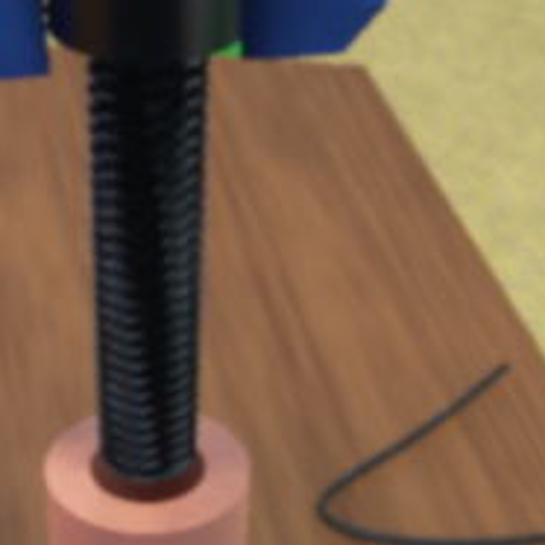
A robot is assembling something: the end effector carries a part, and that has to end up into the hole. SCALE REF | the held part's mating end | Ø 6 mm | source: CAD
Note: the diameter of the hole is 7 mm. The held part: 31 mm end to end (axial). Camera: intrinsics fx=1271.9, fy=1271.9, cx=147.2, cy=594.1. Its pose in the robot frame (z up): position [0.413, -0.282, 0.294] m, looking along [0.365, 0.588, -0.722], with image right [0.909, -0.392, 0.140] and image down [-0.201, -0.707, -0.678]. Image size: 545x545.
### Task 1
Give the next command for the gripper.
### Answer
It's lined up and straight, so push it straight in.

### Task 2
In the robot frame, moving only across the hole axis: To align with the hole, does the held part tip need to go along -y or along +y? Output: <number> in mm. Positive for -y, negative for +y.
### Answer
0.0

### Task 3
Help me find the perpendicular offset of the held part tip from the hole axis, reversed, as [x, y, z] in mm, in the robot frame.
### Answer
[0.0, 0.0, 0.0]

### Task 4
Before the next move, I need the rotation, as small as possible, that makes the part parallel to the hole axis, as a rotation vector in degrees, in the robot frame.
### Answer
[0, 0, 0]

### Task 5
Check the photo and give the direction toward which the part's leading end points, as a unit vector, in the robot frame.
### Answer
[0.11, -0.10, -0.99]
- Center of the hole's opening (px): (147, 466)
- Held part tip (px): (147, 454)
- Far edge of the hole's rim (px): (147, 431)
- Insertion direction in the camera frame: [0.00, 0.72, 0.70]
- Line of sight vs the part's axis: 52 degrees
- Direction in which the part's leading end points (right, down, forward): [0.00, 0.72, 0.70]
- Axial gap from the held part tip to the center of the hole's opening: 0.9 mm
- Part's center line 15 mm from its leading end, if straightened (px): (147, 223)
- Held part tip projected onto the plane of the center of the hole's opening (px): (147, 466)
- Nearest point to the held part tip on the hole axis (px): (147, 454)
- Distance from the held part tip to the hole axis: 0.0 mm
